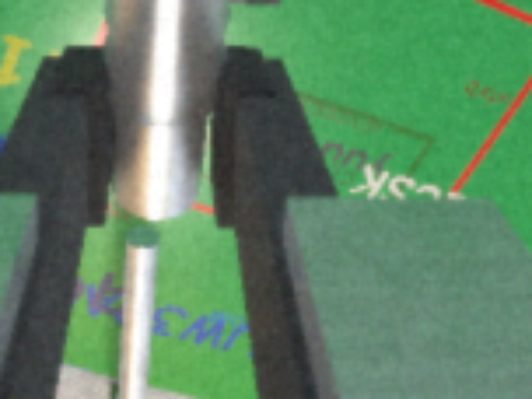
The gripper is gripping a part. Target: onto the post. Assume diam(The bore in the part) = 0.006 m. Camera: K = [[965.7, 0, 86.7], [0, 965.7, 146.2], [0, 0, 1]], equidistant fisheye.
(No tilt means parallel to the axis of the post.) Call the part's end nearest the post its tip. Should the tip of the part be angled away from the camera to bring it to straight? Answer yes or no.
no
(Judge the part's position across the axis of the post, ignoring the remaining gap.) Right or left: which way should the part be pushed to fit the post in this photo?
It should be pushed to the left.
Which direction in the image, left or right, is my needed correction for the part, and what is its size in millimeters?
Left, 1.5 mm
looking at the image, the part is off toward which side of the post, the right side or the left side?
the right side
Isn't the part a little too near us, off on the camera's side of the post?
Yes
